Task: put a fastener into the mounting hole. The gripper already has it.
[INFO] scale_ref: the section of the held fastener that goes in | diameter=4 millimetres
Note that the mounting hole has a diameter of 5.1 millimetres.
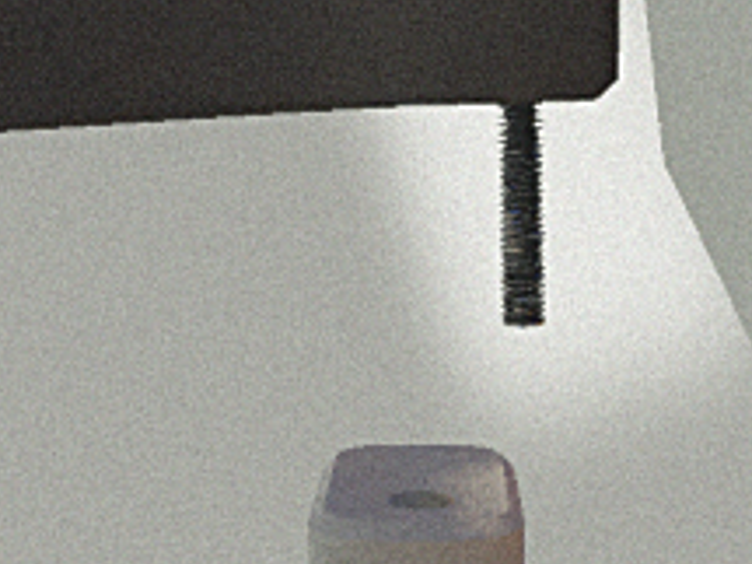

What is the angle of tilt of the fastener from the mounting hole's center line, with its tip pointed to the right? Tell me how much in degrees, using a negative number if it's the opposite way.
2
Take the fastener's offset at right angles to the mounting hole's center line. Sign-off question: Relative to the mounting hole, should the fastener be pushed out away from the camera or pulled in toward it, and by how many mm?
In toward the camera, 17 mm
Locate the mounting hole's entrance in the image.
[420, 500]
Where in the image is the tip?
[523, 324]
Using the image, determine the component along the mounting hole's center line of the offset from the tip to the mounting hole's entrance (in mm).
11 mm
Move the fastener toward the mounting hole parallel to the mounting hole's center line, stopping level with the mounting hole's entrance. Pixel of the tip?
[521, 446]
